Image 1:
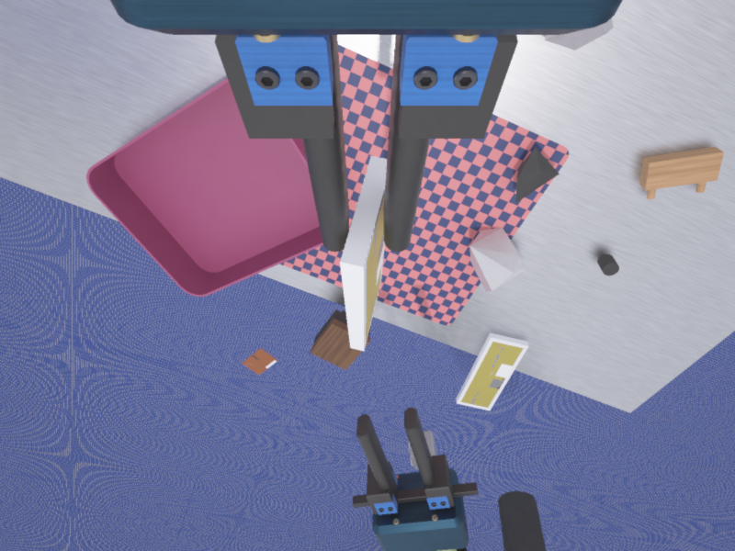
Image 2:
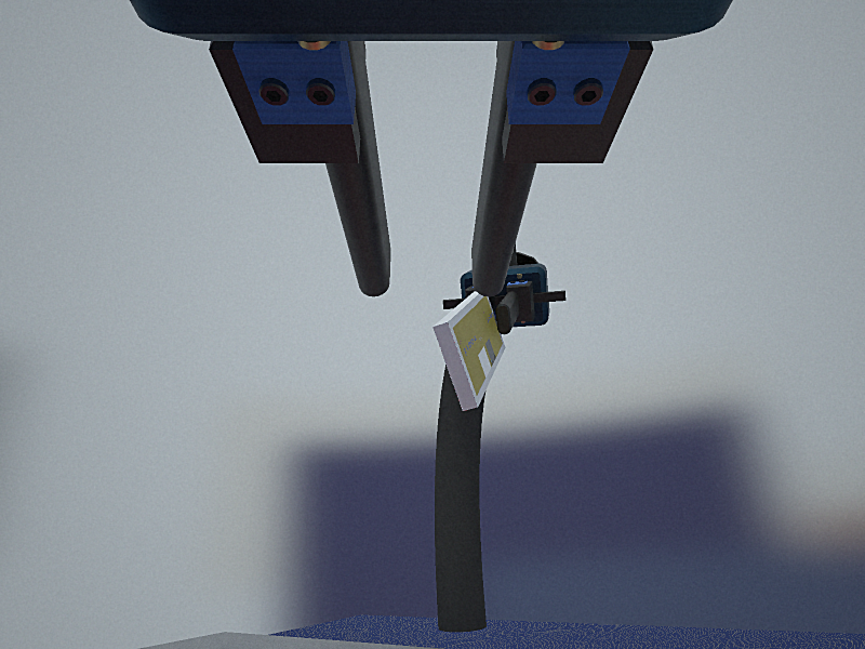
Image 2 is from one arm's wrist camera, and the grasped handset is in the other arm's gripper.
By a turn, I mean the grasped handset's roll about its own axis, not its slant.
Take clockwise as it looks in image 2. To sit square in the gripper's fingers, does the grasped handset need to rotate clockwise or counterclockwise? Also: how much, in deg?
14° clockwise
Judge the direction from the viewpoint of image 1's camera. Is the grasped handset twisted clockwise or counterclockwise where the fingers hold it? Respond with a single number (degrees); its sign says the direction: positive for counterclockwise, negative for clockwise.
-14
